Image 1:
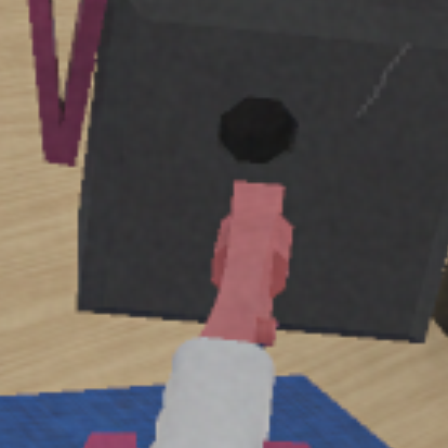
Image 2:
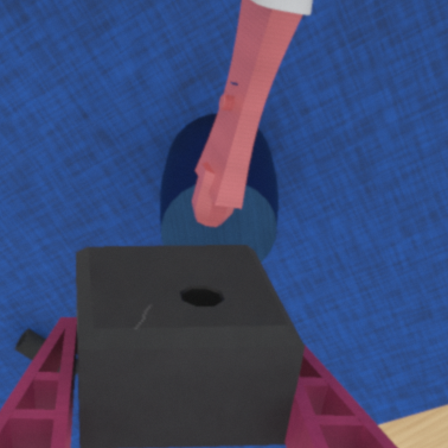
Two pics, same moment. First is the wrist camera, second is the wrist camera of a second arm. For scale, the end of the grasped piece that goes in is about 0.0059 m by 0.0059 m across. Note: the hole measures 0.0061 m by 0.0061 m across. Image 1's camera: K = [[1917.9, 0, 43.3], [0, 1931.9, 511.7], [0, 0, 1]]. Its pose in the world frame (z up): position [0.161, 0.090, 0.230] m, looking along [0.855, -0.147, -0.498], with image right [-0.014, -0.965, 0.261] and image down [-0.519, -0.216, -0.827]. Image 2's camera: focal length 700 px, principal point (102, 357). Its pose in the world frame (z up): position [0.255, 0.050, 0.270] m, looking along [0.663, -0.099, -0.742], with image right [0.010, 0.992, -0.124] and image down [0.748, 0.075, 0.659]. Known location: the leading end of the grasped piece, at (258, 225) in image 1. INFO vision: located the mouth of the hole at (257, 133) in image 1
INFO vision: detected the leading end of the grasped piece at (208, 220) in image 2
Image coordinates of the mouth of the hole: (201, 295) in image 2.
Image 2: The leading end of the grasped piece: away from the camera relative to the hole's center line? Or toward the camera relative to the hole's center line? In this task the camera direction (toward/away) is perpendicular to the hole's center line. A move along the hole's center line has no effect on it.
away
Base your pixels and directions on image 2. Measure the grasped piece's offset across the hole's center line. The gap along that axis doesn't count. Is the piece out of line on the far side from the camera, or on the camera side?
On the far side from the camera, 2 mm.
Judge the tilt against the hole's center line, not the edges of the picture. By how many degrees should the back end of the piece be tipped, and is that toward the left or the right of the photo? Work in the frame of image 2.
10°, toward the left.
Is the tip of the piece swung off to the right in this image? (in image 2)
No.
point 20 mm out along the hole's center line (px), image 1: (273, 254)
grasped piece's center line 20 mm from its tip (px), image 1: (234, 344)
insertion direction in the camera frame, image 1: [0.02, -0.63, 0.78]
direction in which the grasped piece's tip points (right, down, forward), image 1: [0.18, -0.57, 0.80]
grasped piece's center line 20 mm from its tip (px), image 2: (246, 87)
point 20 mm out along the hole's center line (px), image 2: (213, 173)
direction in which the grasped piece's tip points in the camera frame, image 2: [-0.18, 0.79, 0.58]
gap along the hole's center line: 12 mm
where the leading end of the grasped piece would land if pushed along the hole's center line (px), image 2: (201, 289)
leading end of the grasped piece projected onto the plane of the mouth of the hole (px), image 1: (250, 156)
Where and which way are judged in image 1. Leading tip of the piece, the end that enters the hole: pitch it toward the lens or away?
Toward the lens
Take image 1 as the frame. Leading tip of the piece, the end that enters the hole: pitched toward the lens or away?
Away
